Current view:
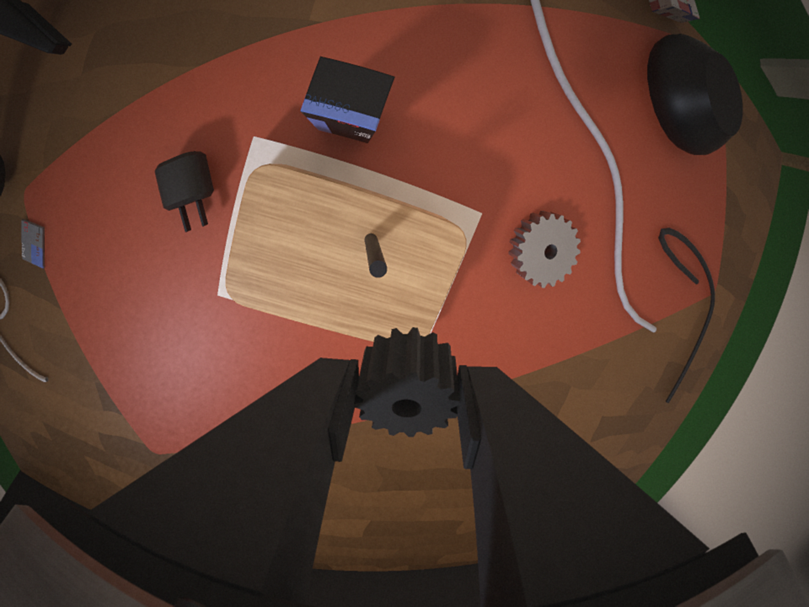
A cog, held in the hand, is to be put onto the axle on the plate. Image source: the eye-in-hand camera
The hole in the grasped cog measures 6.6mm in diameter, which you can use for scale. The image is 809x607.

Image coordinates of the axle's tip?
[378, 269]
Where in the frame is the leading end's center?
[409, 363]
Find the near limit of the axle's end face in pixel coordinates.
[376, 260]
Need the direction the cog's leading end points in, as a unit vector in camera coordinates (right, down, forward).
[0.05, -0.56, 0.83]
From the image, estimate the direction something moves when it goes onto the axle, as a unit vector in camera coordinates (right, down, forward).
[-0.14, -0.40, 0.91]
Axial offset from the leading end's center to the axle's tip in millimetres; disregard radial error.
41.2 mm
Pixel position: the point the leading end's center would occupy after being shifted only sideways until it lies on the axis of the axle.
[391, 323]
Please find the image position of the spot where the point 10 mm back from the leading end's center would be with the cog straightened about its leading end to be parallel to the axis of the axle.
[416, 388]
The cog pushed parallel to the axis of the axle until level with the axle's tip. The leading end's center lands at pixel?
[390, 299]
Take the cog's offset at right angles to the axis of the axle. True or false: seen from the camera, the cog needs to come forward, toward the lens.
True
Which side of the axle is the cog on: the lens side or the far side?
the far side
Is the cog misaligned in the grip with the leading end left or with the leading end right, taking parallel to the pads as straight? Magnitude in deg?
0°
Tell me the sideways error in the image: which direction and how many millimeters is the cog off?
Right, 1.4 mm
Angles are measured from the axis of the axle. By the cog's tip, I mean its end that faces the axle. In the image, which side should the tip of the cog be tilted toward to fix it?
Left
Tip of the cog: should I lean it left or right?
Left.
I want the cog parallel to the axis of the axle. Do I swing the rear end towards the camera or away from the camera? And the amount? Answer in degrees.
8° towards
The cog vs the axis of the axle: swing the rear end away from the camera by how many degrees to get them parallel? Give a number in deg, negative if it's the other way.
-8
